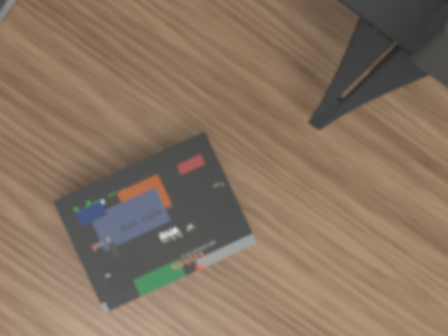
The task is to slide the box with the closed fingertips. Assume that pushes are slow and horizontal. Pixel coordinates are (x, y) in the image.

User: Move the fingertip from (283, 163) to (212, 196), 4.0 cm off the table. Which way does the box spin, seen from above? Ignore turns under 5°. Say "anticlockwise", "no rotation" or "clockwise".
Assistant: no rotation
